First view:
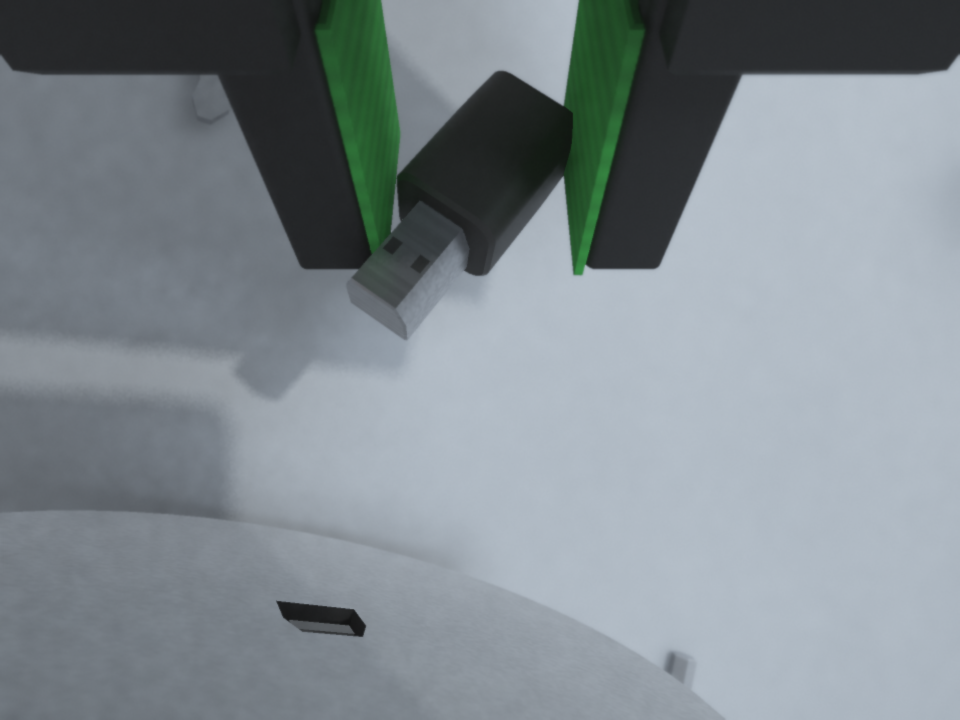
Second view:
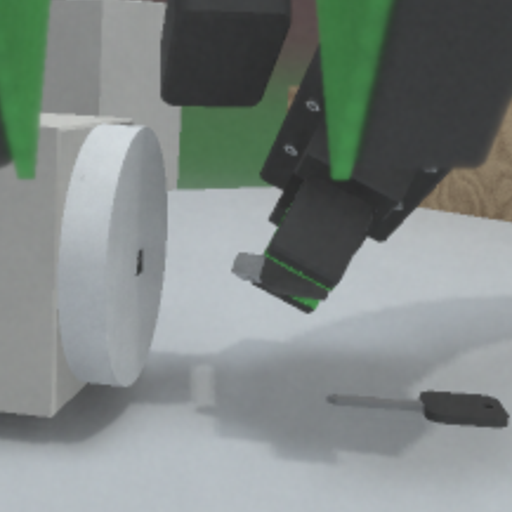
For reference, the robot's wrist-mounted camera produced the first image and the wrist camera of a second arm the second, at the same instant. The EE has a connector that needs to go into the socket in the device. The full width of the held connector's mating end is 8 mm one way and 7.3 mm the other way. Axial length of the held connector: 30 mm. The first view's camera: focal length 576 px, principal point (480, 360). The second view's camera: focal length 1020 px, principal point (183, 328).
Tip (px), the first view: (374, 309)
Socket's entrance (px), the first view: (324, 618)
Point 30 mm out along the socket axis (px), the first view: (402, 340)
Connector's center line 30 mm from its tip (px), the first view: (528, 128)
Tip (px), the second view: (239, 265)
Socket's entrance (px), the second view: (139, 262)
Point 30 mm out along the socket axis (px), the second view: (230, 269)
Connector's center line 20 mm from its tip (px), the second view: (293, 274)
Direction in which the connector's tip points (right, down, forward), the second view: [-0.82, -0.17, 0.54]
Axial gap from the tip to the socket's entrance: 32.1 mm
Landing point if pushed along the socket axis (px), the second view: (143, 257)
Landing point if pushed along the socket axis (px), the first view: (284, 618)
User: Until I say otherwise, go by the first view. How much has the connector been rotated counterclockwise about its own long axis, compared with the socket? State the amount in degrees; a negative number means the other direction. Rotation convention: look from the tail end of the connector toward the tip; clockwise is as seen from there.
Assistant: -27
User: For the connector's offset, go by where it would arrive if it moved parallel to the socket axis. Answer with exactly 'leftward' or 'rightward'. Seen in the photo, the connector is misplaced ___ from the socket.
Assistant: leftward
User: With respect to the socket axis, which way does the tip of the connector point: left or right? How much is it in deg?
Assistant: Left, 22°
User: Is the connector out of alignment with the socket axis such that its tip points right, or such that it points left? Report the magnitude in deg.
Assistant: Left, 22°
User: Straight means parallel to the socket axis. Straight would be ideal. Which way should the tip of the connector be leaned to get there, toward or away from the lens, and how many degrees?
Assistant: Away from the lens, 7°
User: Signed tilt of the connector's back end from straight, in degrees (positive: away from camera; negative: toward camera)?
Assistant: +7°
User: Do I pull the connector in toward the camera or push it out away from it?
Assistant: Push it out away from the camera, 2.1 mm.
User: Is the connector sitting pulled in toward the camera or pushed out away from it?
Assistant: Pulled in toward the camera, 2.1 mm.
